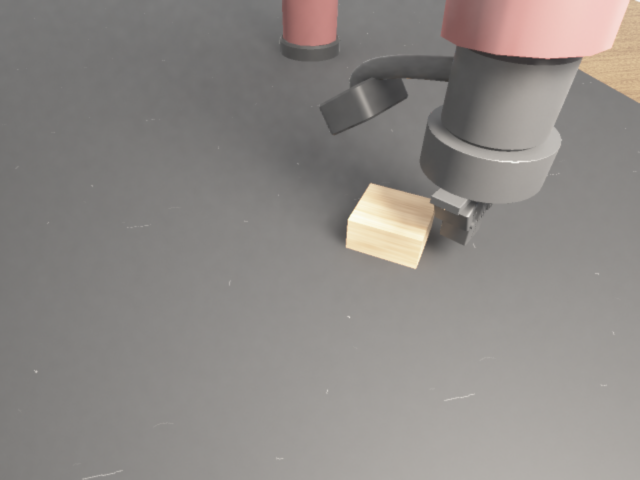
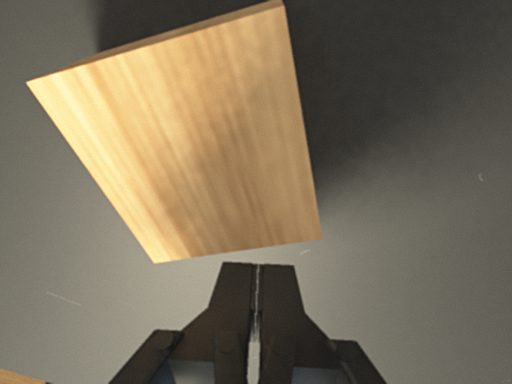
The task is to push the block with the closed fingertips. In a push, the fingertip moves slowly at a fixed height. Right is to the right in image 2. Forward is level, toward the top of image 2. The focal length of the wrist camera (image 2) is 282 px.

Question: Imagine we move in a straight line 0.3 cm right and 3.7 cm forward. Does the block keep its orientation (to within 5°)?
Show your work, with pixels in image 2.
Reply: The push goes from (257, 281) to (268, 194).
In image 2, it goes mostly up.
The center of mass is at (209, 146). Projected to the push's height, it's at (203, 163).
The push's line passes right of the center of mass.
Pushing up, right of the center of mass, turns it counterclockwise.
Answer: No.

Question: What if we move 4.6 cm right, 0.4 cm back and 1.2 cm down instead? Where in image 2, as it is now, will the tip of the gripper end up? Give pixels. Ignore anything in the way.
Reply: (380, 265)
